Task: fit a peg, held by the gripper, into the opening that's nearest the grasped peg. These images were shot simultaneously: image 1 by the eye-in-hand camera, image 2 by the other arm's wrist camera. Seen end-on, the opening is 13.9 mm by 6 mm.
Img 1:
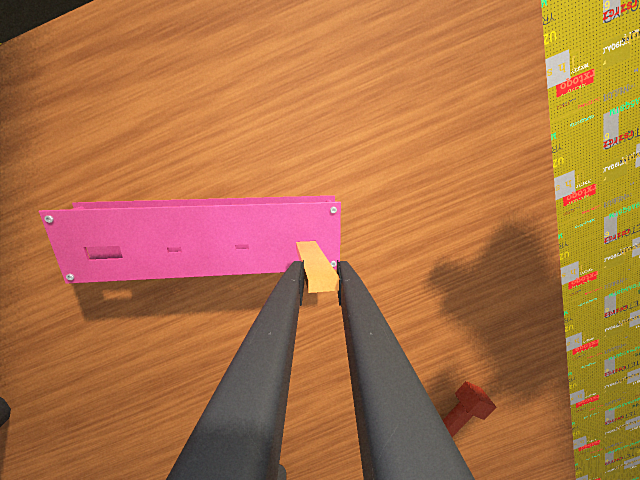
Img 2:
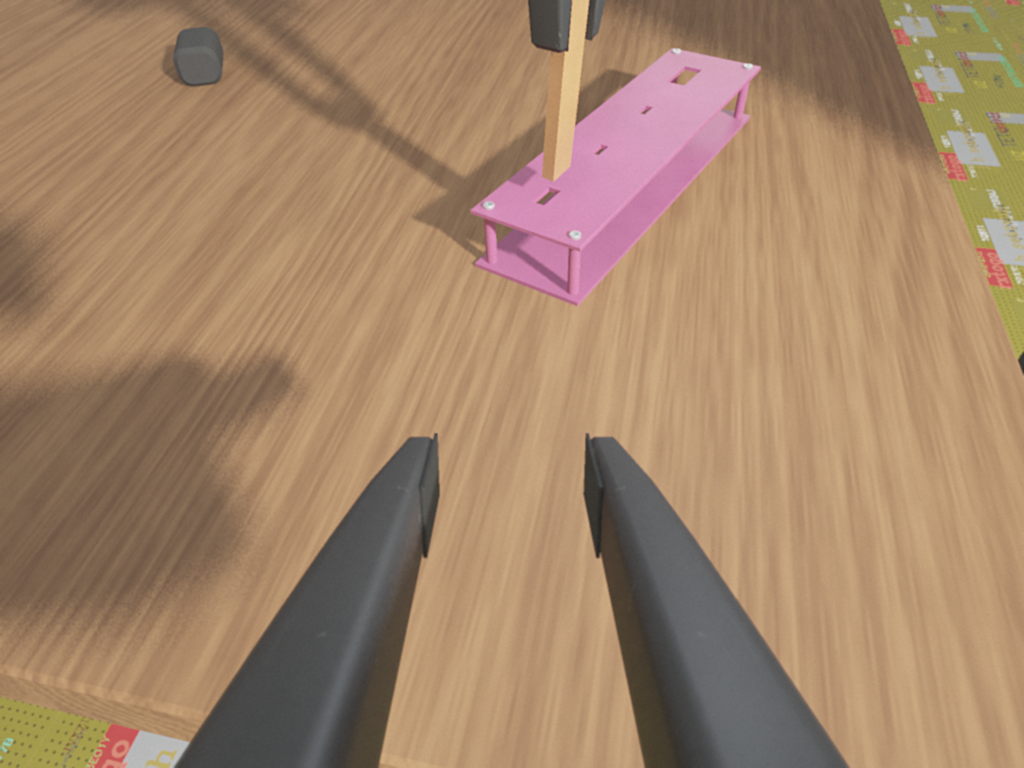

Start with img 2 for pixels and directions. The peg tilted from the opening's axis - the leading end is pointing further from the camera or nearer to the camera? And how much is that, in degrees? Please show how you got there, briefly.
If it were straight, the peg would be seen about 61° from end-on
It's seen about 54° from end-on
Its rear end leans 61 - 54 = 7° nearer to the camera, so its leading end points further from the camera
Answer: further, 7°
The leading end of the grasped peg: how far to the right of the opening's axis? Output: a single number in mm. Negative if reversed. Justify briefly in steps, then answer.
Leading end at [556, 171], opening at [546, 196]
Gap along the axis ≈ 12.3 mm
Pushed straight in, it lands at [555, 197]
Its miss has a component of 8.9 px to the right
Scale that way ≈ 2.31 px/mm
Offset = 8.9 / 2.31 = 3.9 mm
Answer: +3.9
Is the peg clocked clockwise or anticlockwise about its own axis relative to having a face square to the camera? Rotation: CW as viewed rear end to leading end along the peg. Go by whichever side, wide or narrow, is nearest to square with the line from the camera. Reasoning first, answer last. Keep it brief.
Across its leading end, its midline runs from [550, 169] to [561, 174]
Square to the camera, that would run from [549, 170] to [562, 172]
So it's rolled about 29° clockwise
Answer: clockwise
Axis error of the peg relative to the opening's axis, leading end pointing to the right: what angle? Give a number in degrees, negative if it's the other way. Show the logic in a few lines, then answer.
Leading end at [556, 171]
50 mm back along its center line: [566, 56]
If it were straight, that would be at [558, 49]
The difference has a component of 8.6 px to the right
At about 2.72 px/mm, that's 8.6 / 2.72 = 3.2 mm
Its rear end leans asin(3.2 / 50) = 4° that way, so its leading end points to the left
Answer: -4
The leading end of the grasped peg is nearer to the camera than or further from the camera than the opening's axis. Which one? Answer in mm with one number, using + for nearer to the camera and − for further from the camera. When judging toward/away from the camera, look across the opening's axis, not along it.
+0.8
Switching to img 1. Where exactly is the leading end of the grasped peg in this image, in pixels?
[305, 245]
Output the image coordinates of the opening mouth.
[306, 244]
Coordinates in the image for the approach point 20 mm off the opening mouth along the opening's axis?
[308, 254]
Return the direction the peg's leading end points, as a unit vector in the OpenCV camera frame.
[-0.16, -0.22, 0.96]
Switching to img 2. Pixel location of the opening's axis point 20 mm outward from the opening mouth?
[547, 153]
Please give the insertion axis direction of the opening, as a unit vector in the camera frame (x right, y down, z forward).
[0.03, 0.69, 0.72]
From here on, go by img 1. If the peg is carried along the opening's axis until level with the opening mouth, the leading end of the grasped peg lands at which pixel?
[305, 239]
